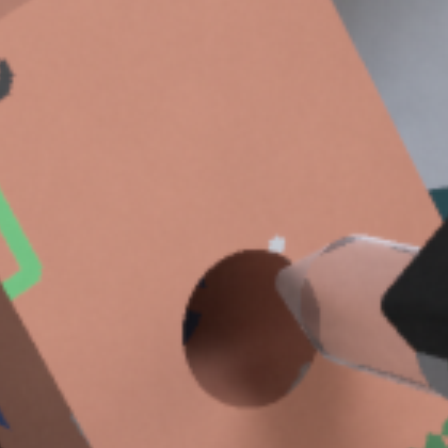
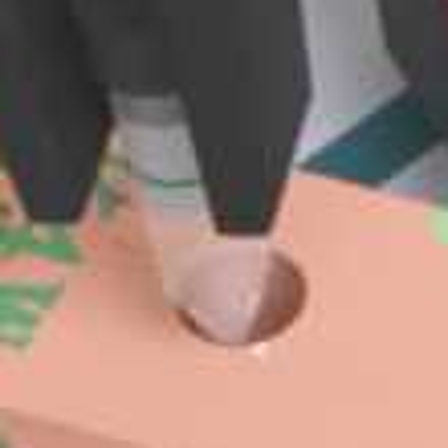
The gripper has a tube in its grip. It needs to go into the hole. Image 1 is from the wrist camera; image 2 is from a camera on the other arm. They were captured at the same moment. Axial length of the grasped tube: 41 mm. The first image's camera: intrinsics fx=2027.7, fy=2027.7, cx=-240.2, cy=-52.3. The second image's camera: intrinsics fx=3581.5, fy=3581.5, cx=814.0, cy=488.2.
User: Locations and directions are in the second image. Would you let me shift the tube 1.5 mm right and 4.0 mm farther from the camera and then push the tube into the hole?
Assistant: Yes. It's already straight, so go ahead.

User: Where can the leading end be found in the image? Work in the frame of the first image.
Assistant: [289, 282]

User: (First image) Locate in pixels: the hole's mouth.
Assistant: [252, 328]

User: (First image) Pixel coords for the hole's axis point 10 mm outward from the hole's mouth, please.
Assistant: [337, 356]

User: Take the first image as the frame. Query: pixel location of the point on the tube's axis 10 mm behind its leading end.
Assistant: [376, 306]

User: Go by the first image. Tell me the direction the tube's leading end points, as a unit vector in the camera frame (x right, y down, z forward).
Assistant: [-0.32, 0.00, 0.95]

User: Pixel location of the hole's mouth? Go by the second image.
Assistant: [242, 296]

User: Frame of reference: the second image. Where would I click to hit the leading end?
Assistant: [233, 334]

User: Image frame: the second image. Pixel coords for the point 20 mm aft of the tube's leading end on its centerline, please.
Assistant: [189, 171]

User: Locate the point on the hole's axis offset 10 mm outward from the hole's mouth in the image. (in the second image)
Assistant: [221, 217]

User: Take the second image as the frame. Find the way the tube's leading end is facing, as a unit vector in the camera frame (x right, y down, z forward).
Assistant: [0.04, 0.61, 0.79]

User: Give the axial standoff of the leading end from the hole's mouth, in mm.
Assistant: 0.1

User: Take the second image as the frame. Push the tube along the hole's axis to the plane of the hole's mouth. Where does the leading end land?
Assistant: [234, 335]

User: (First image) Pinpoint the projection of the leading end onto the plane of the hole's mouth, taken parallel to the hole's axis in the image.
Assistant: [287, 281]

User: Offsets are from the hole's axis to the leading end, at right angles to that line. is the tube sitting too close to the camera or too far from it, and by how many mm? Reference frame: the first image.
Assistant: too far from the camera, 1.8 mm

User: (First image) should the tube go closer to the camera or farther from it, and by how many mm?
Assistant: closer to the camera, 1.8 mm
